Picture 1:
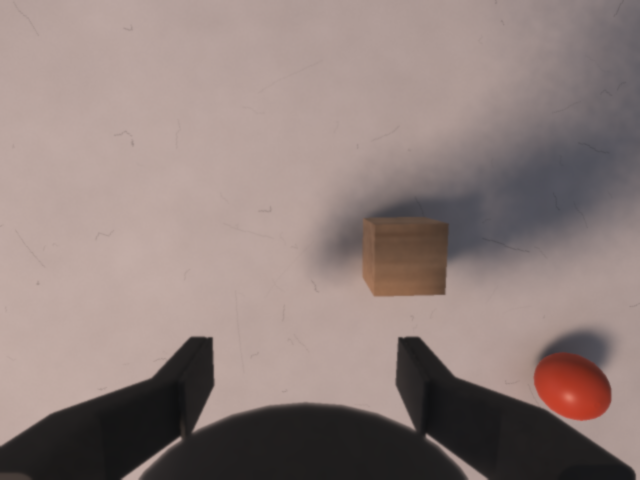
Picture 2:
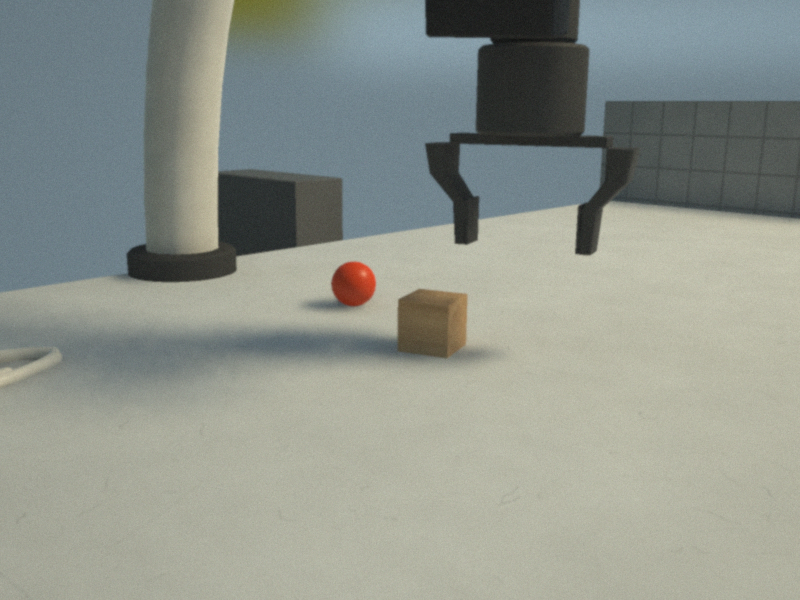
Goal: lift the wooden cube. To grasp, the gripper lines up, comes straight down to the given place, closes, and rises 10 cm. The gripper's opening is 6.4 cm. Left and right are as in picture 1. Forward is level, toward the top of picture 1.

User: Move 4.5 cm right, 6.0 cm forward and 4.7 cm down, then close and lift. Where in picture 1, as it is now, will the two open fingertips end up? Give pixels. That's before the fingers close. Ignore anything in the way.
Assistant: [334, 186] and [470, 189]

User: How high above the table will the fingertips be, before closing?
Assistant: 1.2 cm

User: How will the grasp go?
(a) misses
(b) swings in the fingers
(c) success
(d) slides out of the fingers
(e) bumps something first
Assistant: a
